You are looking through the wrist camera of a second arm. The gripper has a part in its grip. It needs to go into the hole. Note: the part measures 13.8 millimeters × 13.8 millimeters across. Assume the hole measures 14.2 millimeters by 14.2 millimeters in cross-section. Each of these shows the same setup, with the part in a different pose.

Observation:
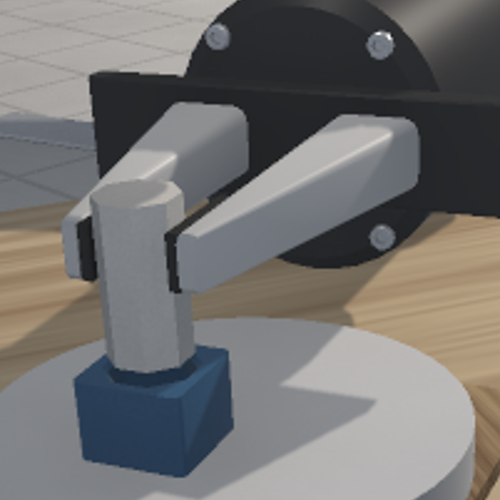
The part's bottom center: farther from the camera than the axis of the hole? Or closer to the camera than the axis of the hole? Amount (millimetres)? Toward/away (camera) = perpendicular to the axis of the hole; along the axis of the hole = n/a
0.0 mm
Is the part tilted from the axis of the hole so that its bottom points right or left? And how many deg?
0°

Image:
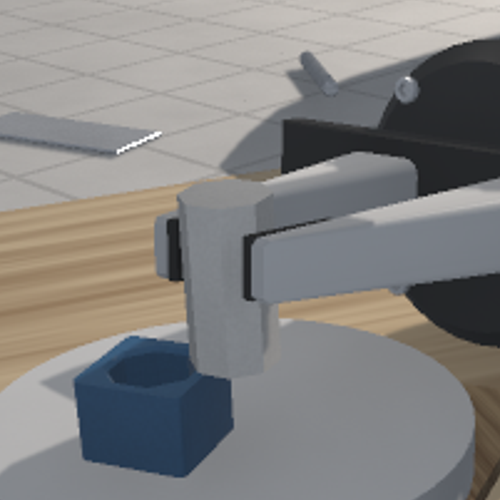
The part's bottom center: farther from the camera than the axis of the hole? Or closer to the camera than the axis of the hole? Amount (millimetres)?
closer, 8.2 mm
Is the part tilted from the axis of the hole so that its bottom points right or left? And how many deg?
0°

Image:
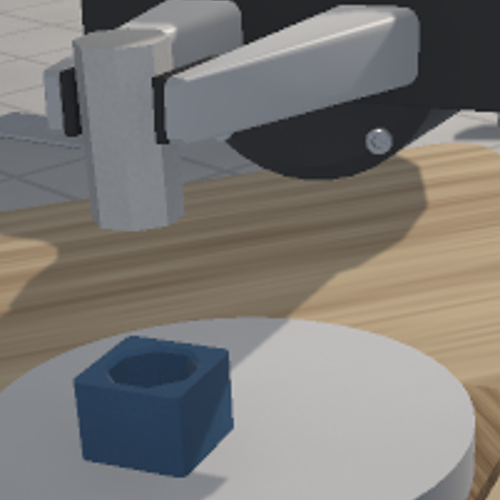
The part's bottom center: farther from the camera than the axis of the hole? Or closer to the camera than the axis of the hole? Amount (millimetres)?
farther, 0.1 mm
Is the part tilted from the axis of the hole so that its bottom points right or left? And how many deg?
0°

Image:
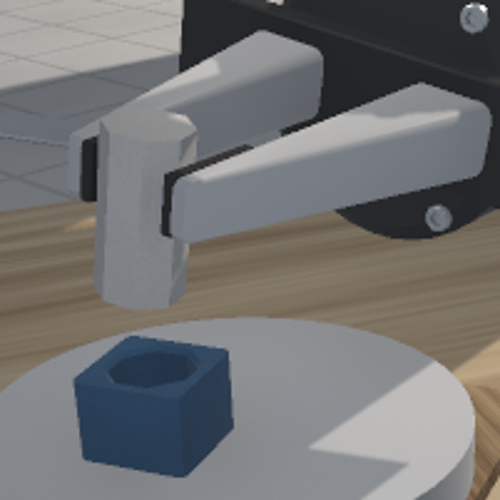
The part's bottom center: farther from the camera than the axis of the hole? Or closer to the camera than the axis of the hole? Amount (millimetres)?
closer, 2.0 mm
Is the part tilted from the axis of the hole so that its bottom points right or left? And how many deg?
left, 8°

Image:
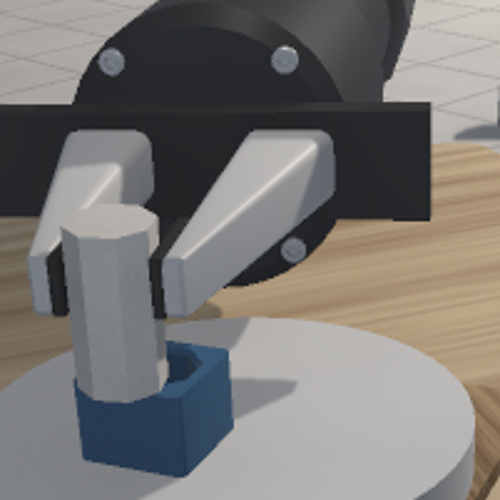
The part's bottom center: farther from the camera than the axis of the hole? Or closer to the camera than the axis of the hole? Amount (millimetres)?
closer, 6.8 mm
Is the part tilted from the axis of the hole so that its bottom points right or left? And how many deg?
left, 1°

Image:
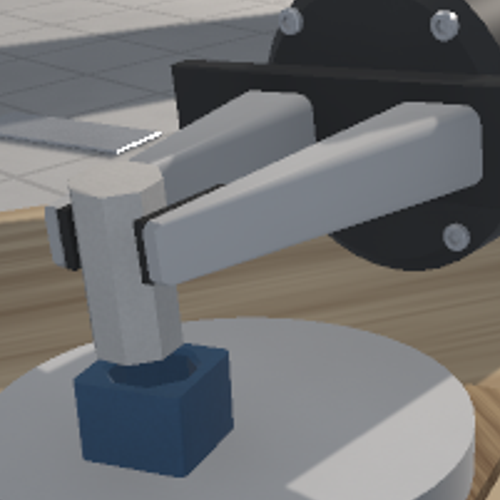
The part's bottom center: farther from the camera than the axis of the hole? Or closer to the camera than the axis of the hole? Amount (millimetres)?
closer, 8.3 mm
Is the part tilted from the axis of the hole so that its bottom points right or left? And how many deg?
right, 2°

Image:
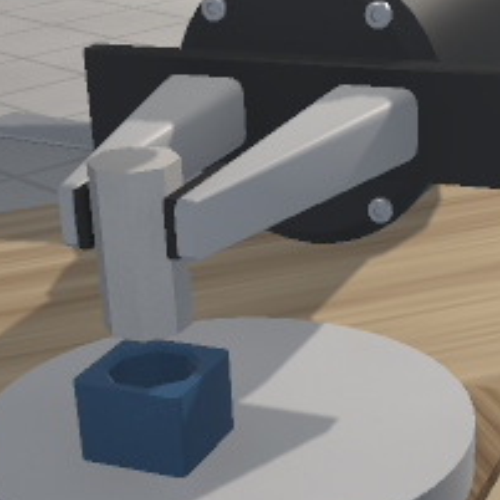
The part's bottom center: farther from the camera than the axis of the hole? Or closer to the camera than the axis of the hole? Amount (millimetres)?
closer, 0.2 mm
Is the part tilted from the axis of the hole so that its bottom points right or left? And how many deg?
0°

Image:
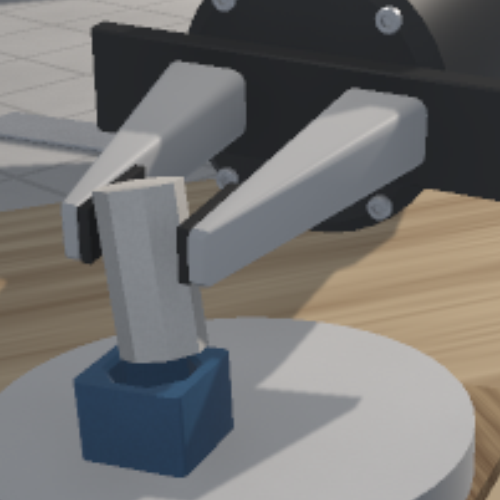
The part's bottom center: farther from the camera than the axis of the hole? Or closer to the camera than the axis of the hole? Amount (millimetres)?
closer, 0.9 mm
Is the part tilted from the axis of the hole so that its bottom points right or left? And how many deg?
right, 4°
